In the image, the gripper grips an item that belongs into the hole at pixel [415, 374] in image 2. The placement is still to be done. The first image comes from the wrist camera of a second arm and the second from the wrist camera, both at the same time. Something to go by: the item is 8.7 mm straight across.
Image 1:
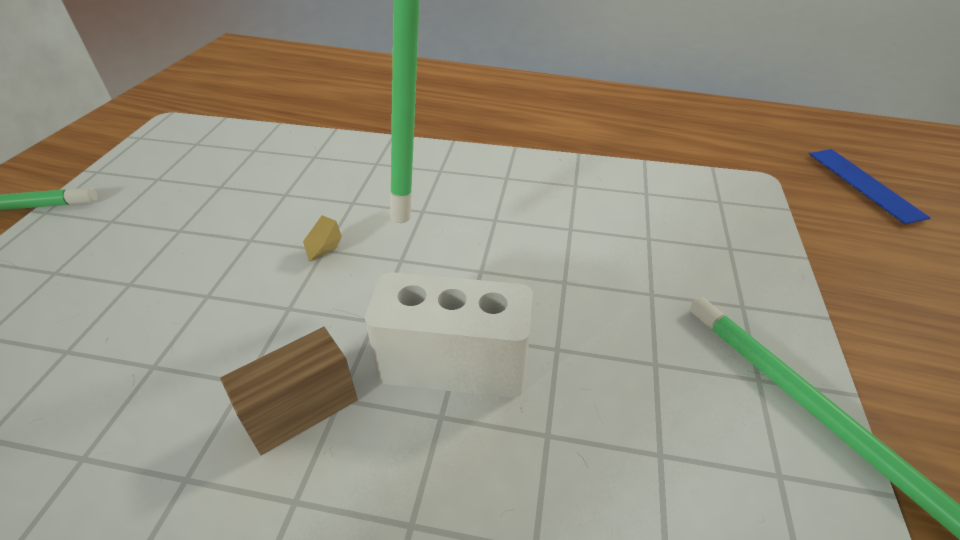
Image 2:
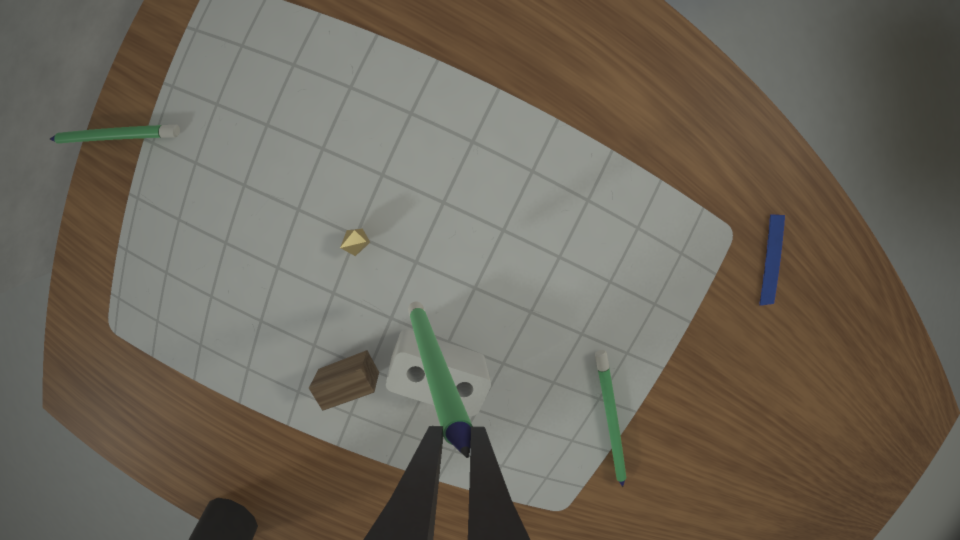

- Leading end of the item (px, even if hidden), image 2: (415, 308)
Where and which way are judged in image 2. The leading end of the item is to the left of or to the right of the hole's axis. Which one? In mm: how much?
Left, 3.9 mm
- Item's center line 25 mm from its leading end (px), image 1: (401, 167)
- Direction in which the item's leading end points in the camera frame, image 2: [-0.23, -0.18, 0.96]
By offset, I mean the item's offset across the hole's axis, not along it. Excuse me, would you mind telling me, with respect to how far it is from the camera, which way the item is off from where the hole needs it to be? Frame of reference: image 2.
Too near the camera
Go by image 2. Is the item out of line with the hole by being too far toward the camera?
Yes
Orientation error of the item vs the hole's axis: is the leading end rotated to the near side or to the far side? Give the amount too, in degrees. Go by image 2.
Far side, 4.8 degrees
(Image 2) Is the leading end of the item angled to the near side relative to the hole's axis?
No
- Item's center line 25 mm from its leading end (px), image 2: (420, 322)
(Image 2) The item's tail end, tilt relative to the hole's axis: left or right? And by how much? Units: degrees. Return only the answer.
Right, 7.2 degrees
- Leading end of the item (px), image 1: (400, 218)
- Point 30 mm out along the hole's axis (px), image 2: (413, 400)
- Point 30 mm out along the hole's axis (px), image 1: (404, 235)
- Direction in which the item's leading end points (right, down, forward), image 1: [-0.12, 0.78, 0.62]
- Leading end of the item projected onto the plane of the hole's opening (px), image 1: (401, 225)
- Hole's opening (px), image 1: (411, 295)
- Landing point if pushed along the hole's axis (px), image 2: (416, 306)
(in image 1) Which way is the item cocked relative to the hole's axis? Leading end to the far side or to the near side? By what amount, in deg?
Near side, 4.2 degrees
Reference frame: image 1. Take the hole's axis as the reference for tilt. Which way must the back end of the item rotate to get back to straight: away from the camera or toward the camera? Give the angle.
Toward the camera, 4.2°
